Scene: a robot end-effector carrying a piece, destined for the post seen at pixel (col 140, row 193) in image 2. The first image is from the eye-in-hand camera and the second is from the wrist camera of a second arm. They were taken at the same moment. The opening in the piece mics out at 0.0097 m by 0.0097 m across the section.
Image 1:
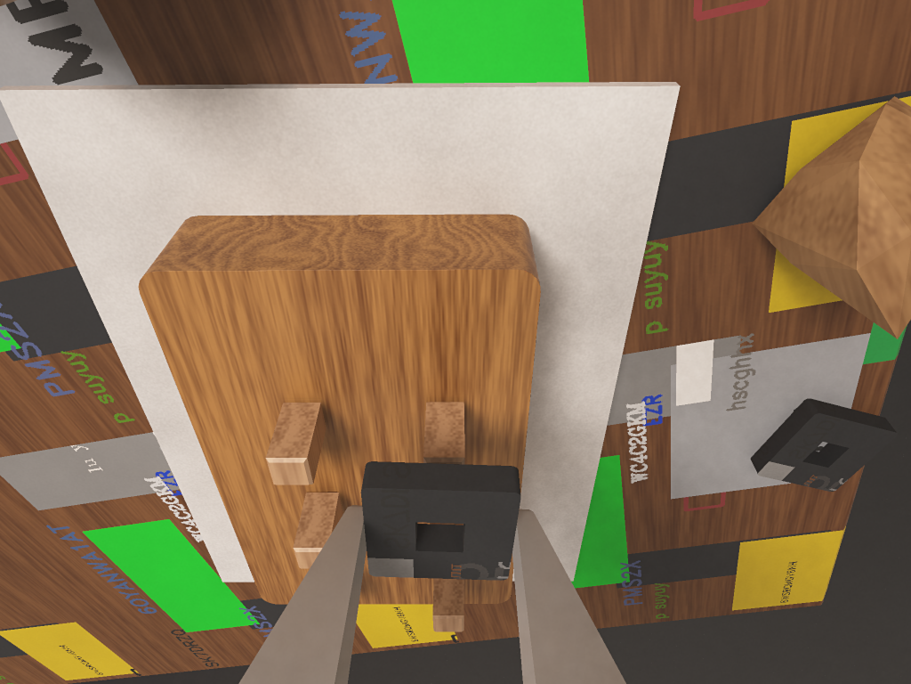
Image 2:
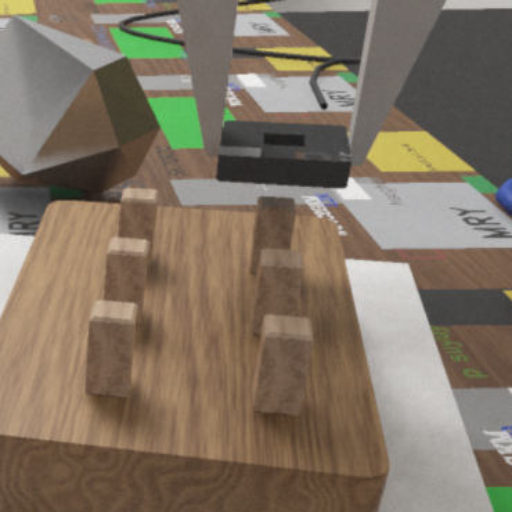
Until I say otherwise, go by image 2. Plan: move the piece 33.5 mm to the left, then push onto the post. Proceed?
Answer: Not yet. Turn the piece 2° anticlockwise, as seen from its back end. Then make that move, and slide it straight on.
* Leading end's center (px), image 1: x=440, y=510
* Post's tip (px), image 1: x=289, y=473
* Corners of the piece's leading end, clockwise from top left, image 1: x=365, y=460, x=519, y=465, x=506, y=553, x=372, y=549
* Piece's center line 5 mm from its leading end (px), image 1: x=440, y=531
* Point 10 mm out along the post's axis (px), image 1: x=278, y=512
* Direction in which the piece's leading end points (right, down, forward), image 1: [0.01, -0.62, 0.79]
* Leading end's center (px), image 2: x=280, y=165
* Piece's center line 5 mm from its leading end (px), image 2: x=283, y=146
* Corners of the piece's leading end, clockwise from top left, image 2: x=221, y=145, x=341, y=151, x=347, y=189, x=215, y=181
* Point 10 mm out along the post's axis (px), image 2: x=143, y=155
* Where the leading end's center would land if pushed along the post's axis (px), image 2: x=274, y=202
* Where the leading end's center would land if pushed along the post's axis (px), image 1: x=441, y=474
